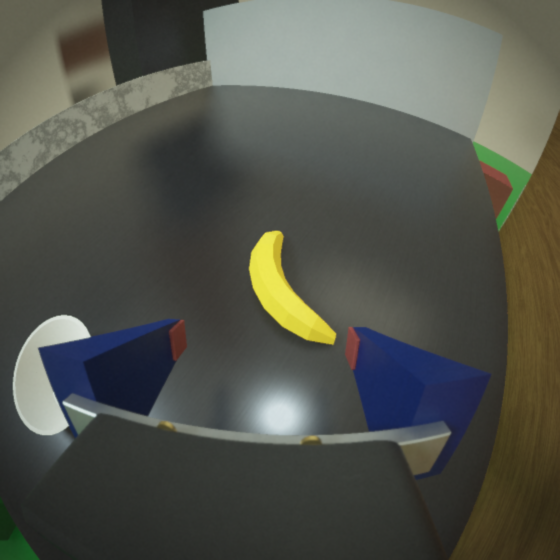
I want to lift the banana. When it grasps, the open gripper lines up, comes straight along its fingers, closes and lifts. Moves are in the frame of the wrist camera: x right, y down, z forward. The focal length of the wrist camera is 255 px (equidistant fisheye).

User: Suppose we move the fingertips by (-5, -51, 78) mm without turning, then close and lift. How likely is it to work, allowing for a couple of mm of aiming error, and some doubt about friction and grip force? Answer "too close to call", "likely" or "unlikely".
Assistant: unlikely

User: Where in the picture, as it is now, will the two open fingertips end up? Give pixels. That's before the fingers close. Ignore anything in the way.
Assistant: (213, 253) and (316, 256)

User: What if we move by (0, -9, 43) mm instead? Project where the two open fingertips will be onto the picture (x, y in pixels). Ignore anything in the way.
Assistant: (207, 308) and (331, 313)

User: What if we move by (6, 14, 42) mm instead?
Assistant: (216, 341) and (339, 346)
